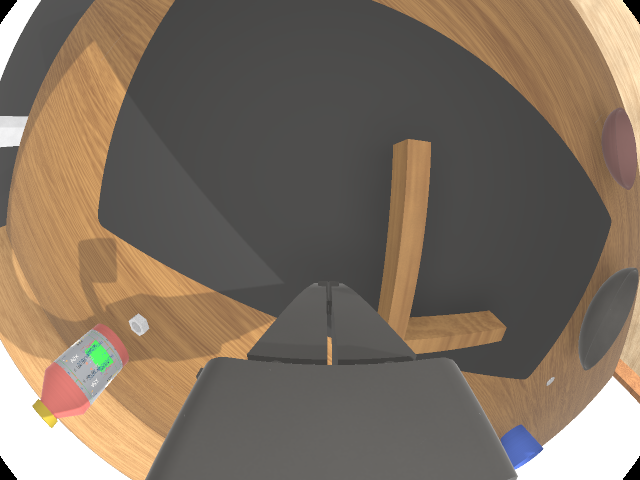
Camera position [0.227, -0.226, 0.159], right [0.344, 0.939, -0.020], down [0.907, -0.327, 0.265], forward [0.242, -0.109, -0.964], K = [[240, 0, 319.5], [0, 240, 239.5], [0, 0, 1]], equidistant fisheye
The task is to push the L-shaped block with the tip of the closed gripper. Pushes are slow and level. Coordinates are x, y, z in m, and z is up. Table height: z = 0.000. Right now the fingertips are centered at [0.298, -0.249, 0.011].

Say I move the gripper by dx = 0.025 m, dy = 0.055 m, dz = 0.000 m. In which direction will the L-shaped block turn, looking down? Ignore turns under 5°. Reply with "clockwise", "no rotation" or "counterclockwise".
no rotation

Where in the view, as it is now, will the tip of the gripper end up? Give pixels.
[411, 291]

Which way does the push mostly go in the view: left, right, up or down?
right

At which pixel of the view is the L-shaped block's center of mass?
[426, 291]
